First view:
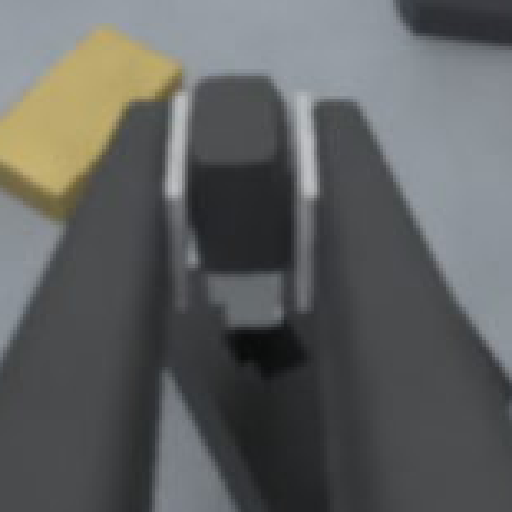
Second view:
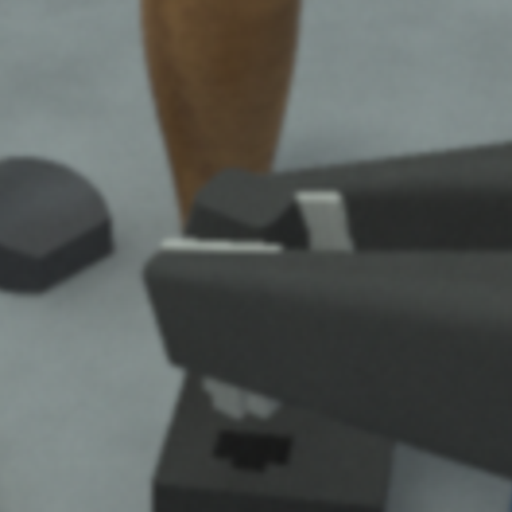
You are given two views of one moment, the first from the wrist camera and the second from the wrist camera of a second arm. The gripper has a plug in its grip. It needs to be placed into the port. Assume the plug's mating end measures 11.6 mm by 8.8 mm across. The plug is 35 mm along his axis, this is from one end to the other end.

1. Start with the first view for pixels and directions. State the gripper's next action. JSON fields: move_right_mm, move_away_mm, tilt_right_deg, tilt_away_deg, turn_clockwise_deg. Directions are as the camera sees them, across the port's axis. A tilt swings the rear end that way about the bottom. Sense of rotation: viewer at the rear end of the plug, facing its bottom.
{"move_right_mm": 2.2, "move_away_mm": 0.5, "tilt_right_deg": 5, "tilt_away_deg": 3, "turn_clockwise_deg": -26}
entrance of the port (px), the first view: (267,334)
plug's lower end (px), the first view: (254,285)
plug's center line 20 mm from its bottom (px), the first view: (243,196)
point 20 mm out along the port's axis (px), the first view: (273,248)
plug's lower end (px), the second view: (247,392)
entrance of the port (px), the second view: (253,447)
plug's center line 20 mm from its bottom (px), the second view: (246,287)
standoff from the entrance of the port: 12 mm
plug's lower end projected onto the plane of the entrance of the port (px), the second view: (246,455)
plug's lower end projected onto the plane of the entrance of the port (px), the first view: (251,336)
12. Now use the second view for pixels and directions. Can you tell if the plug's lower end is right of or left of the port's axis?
left
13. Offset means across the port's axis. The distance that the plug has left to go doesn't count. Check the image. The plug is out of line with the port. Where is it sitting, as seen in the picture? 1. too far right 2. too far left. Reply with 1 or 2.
2
